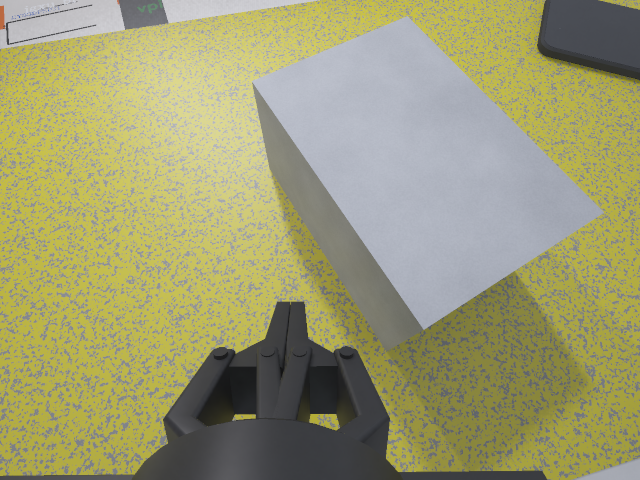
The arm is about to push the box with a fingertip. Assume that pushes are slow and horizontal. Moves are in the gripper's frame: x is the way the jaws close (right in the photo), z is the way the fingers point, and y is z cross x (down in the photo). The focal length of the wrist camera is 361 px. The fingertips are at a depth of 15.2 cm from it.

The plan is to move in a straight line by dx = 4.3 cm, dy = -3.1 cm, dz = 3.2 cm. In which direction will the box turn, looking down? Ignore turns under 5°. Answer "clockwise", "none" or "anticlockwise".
anticlockwise

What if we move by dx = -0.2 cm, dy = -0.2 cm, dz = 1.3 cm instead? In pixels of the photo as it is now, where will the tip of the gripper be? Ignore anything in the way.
(288, 302)

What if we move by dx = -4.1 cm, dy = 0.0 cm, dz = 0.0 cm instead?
(194, 322)
